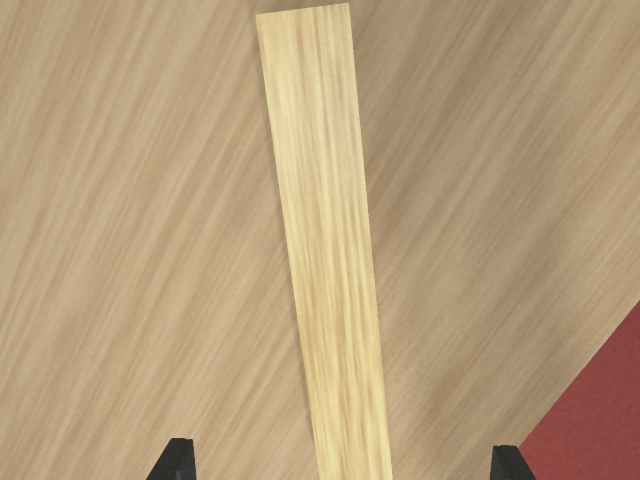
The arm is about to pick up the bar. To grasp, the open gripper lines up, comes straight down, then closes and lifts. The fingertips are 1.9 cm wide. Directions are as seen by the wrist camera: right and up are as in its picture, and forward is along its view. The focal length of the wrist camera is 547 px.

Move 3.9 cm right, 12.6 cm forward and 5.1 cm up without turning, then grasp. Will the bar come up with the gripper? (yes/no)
no

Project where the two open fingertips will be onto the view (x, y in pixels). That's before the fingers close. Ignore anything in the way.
(317, 278) and (489, 280)

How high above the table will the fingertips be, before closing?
1.2 cm

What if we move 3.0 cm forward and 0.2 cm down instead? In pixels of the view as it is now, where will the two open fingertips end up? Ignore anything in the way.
(213, 435) and (464, 440)

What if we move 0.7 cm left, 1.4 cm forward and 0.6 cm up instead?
(184, 429) and (457, 435)
